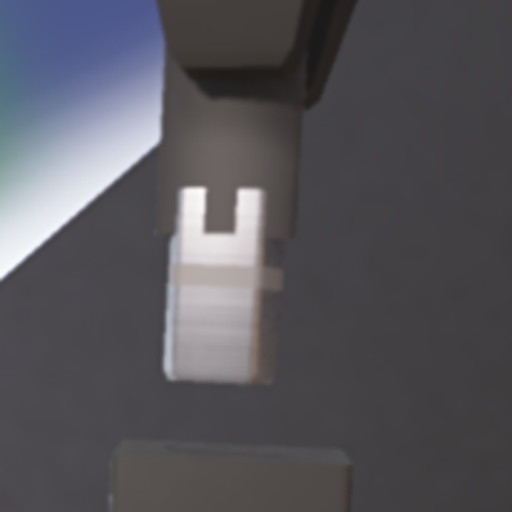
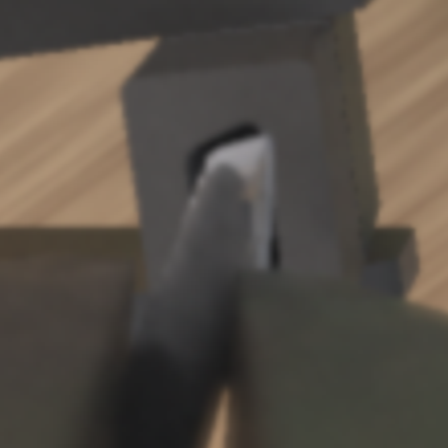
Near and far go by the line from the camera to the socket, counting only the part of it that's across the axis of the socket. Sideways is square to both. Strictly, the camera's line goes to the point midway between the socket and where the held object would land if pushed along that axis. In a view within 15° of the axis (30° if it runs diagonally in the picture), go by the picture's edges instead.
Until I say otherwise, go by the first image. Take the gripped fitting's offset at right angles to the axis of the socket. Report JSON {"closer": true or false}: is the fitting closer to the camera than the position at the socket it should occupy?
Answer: {"closer": false}
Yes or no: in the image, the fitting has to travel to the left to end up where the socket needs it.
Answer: No
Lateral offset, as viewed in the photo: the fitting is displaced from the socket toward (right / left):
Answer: Left
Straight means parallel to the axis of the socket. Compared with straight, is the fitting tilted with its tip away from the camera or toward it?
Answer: It's tilted with its tip toward the camera.
